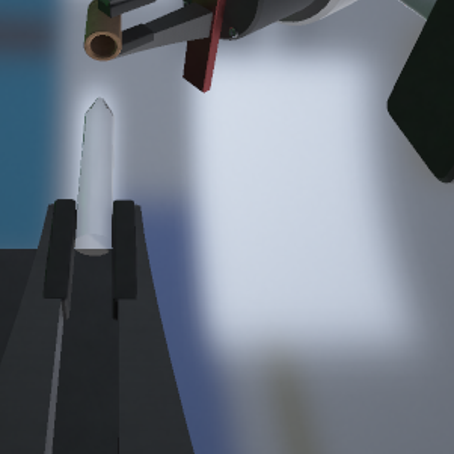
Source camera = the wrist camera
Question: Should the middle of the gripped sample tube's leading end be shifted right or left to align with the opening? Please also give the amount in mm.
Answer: 0 mm
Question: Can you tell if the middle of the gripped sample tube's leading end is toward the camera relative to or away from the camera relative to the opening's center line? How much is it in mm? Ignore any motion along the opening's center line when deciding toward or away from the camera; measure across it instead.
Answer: 0 mm
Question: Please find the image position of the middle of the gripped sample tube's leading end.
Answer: (100, 99)
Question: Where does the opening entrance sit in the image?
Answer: (102, 46)
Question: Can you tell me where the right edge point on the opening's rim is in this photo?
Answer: (115, 47)
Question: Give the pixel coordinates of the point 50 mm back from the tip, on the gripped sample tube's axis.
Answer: (93, 236)
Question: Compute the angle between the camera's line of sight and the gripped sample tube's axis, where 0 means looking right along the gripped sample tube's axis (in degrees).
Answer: 42°
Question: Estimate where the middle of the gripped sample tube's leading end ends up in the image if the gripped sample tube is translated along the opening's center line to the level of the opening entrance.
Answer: (102, 46)
